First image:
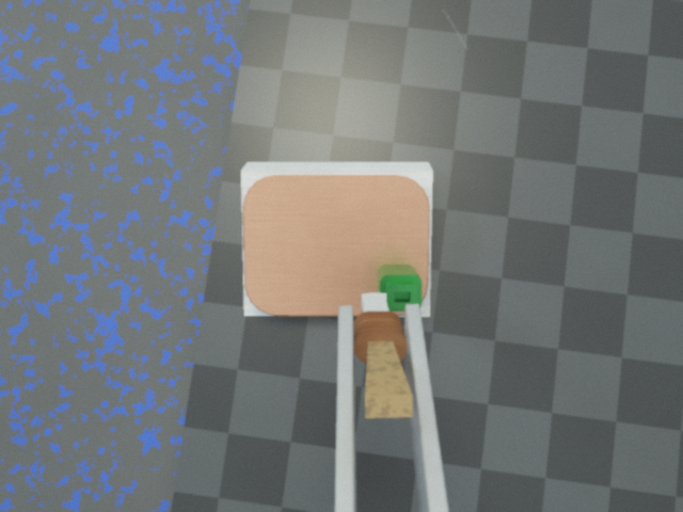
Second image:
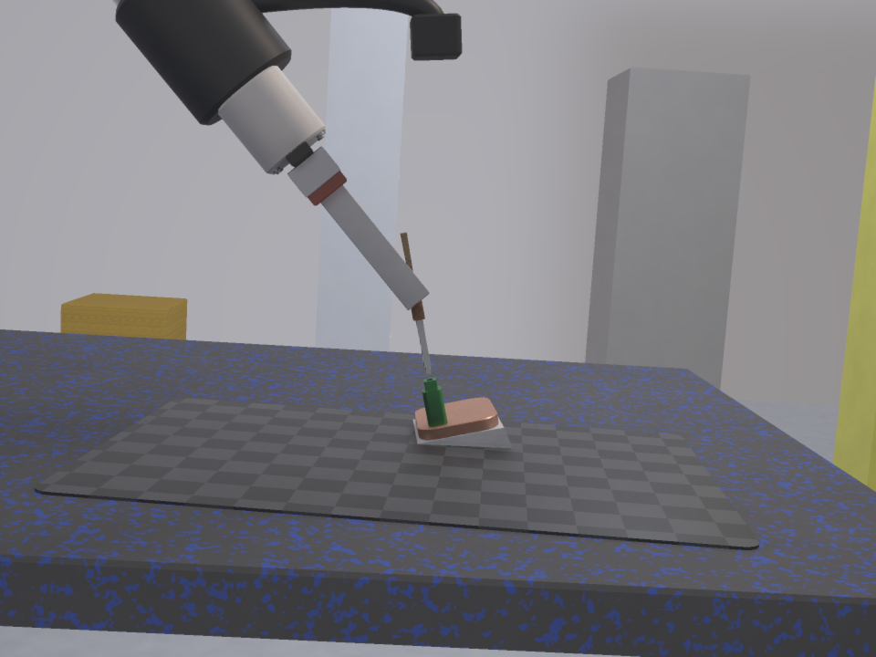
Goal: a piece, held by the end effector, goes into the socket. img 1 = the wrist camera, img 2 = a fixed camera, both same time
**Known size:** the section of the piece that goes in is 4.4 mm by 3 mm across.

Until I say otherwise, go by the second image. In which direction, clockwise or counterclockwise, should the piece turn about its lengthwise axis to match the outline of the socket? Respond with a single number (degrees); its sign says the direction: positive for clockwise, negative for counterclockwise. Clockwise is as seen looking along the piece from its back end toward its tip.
2
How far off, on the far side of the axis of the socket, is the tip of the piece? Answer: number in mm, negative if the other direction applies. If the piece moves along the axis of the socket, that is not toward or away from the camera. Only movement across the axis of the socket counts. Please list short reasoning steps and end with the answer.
The second image: tip at x=428, y=373, socket at x=429, y=379
The first image: tip at x=373, y=297, socket at x=402, y=297
Let g be the gap along the axis, d the offset away from the second image's camera, and s the offset to the right in the second image
s ≈ 0.1 mm
In the second image it looks 3.6 mm out along the axis: 0.98 g + 0.18 d = 3.6
In the first image it looks -7.9 mm across the axis (right is positive): -0.93 d + 0.36 s = -7.9
Solving: g = 2.1 mm, d = 8.5 mm
Final answer: 8.5
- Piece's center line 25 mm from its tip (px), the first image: x=376, y=317
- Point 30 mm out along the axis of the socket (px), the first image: x=411, y=321
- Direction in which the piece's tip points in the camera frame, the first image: [0.02, -0.14, 0.99]
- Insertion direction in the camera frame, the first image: [0.02, -0.14, 0.99]
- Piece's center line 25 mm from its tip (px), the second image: x=421, y=332
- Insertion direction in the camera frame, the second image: [0.17, 0.97, 0.14]
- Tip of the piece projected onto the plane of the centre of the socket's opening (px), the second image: x=429, y=377
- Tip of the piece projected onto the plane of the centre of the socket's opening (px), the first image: x=373, y=295
